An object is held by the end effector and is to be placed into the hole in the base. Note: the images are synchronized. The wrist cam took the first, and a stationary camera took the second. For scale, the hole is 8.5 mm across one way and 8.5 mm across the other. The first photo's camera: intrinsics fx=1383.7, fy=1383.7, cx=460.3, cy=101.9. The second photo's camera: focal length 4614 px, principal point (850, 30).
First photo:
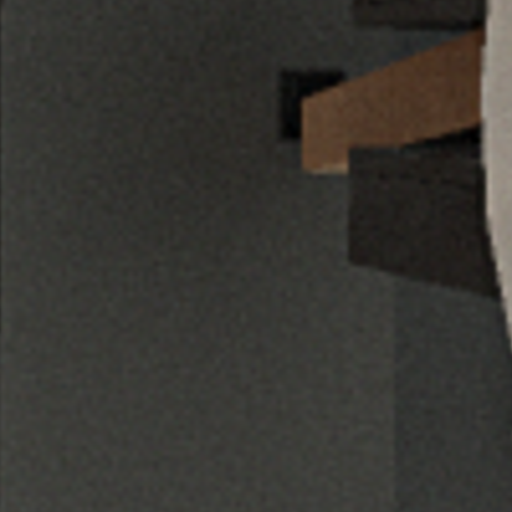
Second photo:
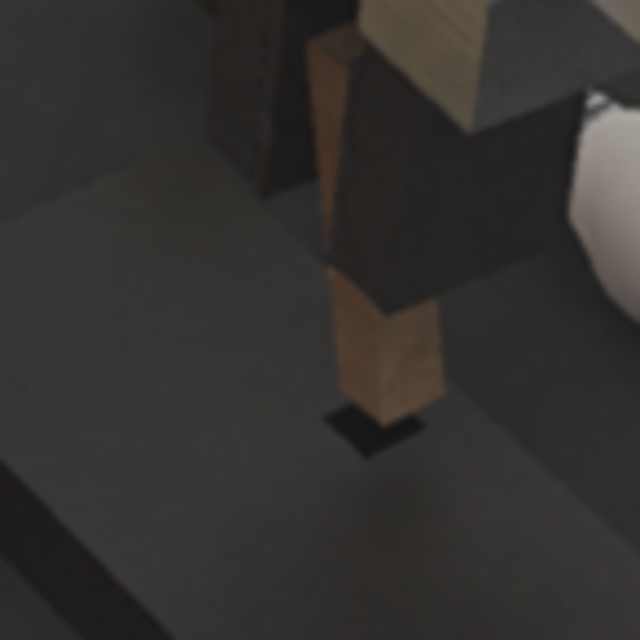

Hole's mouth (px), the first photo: (312, 105)
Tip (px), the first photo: (335, 136)
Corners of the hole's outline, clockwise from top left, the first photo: (278, 68), (345, 70), (345, 140), (278, 140)
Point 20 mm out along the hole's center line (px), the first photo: (381, 98)
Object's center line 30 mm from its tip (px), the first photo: (459, 97)
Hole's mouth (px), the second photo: (374, 422)
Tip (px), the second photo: (392, 392)
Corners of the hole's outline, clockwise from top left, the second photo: (320, 417), (383, 385), (428, 427), (365, 460)
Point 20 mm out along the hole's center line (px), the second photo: (371, 289)
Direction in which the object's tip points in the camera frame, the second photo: [0.02, 0.83, 0.56]
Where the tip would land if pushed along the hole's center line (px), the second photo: (393, 442)
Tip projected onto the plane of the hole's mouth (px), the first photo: (310, 137)
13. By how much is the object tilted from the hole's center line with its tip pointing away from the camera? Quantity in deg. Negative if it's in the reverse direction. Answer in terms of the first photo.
-1
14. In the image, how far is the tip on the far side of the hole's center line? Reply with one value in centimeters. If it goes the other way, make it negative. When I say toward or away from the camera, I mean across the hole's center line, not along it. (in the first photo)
-0.05
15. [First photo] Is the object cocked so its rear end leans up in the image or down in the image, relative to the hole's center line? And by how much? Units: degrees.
Up, 6°
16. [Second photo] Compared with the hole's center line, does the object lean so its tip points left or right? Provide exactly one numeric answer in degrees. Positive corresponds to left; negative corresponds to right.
-3
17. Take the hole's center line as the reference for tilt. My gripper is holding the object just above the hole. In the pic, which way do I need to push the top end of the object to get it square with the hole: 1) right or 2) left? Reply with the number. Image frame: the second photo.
1
